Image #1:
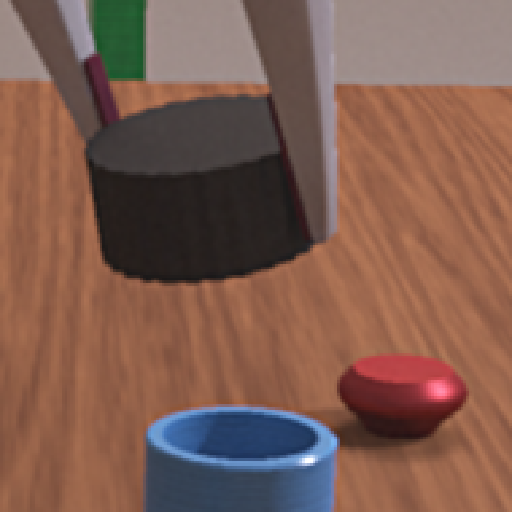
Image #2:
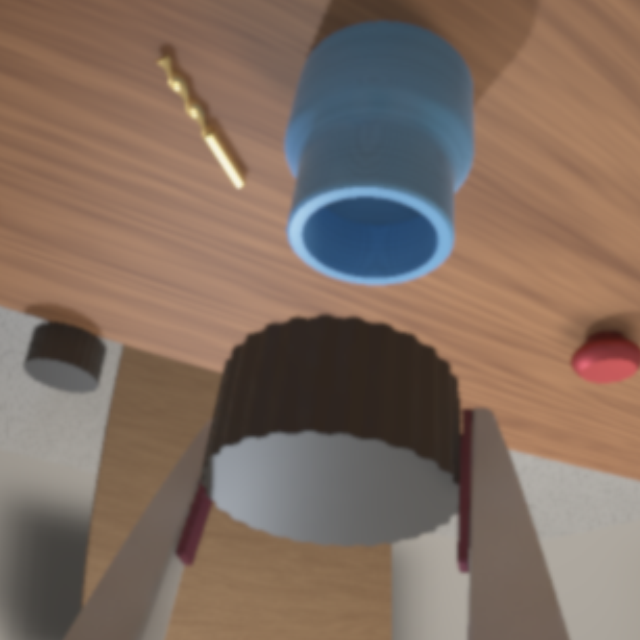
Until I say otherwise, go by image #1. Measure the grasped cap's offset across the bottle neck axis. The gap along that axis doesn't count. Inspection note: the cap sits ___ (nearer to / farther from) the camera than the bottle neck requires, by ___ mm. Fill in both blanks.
Nearer to, 8.8 mm
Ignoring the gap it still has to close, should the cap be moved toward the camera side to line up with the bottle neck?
No
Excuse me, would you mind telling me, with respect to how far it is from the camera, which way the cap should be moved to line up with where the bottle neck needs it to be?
Farther from the camera
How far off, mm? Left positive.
6.8 mm
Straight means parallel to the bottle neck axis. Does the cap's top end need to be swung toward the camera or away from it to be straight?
The top end needs to be swung away from the camera.
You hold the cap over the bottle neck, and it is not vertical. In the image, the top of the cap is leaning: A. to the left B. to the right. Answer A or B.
A
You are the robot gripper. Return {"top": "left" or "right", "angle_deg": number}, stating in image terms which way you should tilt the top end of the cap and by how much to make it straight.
{"top": "right", "angle_deg": 9}
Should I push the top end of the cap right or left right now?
Right
